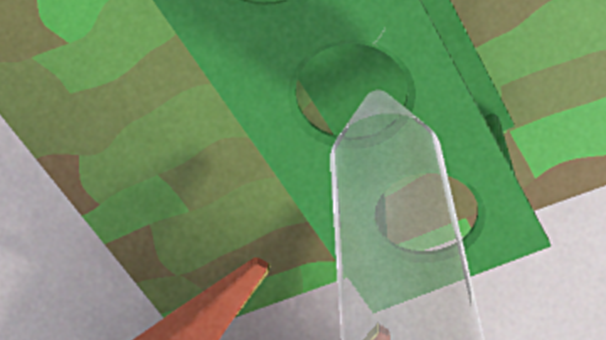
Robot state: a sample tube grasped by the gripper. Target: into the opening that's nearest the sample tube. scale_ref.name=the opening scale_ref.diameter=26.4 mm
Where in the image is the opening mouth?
(351, 96)
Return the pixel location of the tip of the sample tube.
(377, 100)
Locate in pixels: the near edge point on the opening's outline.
(349, 46)
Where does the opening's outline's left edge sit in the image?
(295, 98)
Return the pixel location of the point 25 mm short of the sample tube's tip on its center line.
(387, 171)
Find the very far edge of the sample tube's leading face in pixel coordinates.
(377, 110)
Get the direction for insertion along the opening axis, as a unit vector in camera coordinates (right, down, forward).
[0.03, -0.52, 0.85]
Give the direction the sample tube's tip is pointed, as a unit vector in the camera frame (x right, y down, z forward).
[-0.02, -0.58, 0.82]
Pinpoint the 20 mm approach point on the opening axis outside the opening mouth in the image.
(352, 144)
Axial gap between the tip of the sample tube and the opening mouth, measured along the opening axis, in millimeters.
5 mm
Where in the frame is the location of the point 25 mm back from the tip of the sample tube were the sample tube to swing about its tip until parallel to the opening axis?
(381, 164)
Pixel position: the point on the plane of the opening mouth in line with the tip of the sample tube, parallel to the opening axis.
(377, 90)
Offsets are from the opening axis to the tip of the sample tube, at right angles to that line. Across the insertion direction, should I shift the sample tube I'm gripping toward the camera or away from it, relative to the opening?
I should shift it away from the camera.
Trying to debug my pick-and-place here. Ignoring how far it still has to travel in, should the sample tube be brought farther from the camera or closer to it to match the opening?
Farther
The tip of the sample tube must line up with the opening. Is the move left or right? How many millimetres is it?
6 mm left
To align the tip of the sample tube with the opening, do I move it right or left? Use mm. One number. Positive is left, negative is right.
6
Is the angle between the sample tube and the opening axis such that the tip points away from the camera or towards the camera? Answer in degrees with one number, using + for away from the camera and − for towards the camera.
-4
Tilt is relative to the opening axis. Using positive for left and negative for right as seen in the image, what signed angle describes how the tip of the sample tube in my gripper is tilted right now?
3°
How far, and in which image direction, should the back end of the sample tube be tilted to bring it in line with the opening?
3° to the left
